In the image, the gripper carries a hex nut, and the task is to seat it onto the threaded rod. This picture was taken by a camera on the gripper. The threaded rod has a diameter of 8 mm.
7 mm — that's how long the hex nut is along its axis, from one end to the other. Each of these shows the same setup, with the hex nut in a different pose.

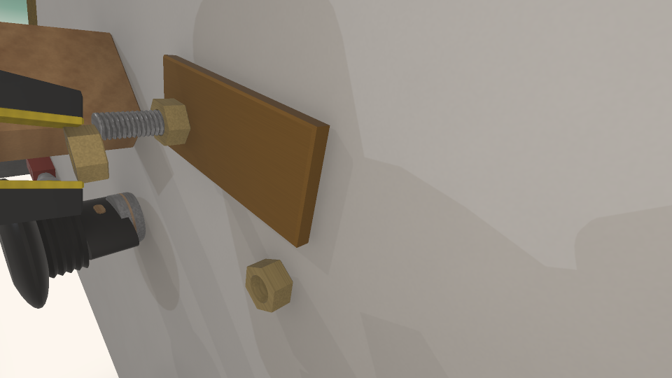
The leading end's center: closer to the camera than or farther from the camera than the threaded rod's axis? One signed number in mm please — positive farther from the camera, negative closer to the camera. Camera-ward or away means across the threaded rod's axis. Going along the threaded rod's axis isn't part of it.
-5.9
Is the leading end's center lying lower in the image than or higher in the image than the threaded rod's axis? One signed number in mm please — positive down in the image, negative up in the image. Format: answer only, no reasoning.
+6.7
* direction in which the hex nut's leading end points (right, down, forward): [0.75, -0.22, 0.62]
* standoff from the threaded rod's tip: 1.1 mm

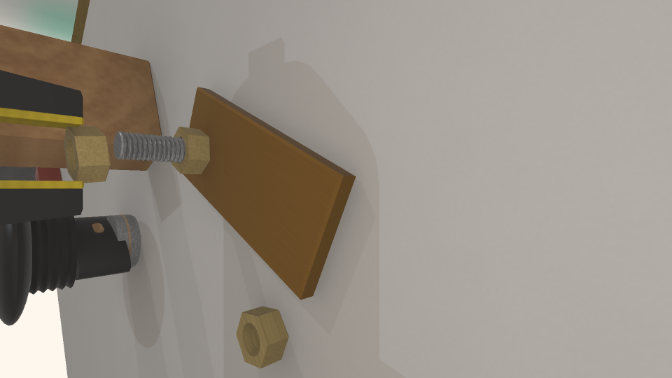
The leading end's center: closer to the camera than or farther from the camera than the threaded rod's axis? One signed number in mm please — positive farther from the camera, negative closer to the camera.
+0.3
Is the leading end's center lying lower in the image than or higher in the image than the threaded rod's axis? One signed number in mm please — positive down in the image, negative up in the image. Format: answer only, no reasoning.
+2.6
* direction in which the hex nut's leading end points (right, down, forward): [0.66, -0.11, 0.74]
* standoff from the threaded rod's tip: 3.5 mm
